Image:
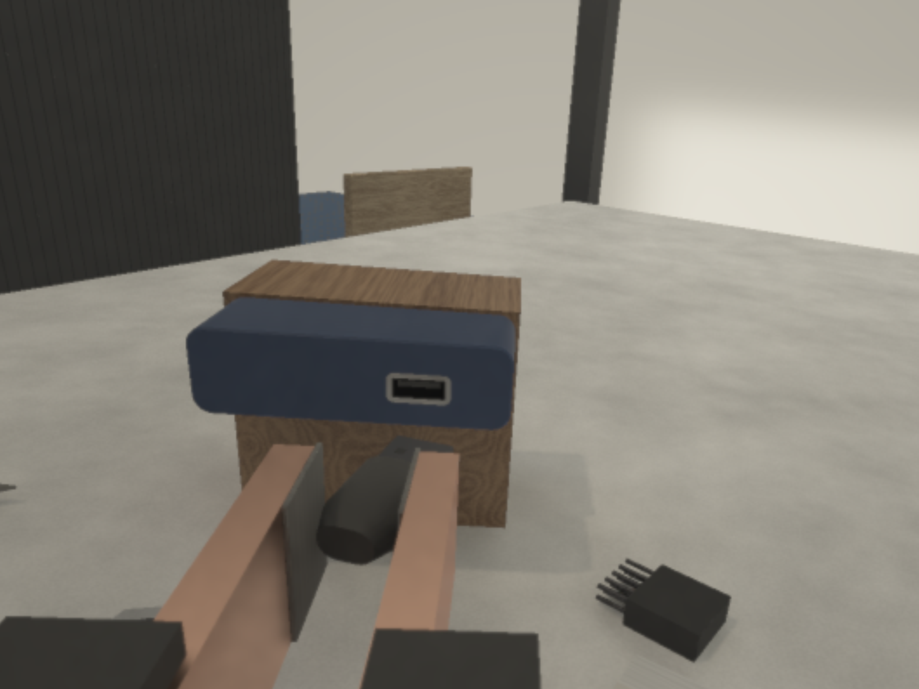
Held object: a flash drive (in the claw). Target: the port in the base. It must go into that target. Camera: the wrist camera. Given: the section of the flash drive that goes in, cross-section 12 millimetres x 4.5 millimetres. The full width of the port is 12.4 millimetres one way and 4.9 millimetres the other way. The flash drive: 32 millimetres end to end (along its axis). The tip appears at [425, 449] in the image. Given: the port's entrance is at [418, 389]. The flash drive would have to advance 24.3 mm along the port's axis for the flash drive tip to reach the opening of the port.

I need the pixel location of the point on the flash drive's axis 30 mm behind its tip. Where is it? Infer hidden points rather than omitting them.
[351, 537]
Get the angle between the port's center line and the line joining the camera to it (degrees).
24 degrees
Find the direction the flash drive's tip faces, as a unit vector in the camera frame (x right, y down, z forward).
[0.25, -0.40, 0.88]
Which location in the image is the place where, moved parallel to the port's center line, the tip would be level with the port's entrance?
[438, 401]
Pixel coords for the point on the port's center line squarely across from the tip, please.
[402, 435]
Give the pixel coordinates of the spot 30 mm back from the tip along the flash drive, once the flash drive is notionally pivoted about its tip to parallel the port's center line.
[401, 535]
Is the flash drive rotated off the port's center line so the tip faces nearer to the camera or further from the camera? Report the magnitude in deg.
Nearer, 7 degrees
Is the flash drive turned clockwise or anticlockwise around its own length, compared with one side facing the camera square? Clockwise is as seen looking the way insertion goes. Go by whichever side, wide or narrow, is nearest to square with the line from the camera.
Anticlockwise
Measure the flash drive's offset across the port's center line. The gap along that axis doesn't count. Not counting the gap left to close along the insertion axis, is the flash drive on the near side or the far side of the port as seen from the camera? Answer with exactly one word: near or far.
far
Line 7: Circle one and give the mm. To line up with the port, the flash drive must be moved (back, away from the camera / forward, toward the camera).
Forward, toward the camera, 1.5 mm
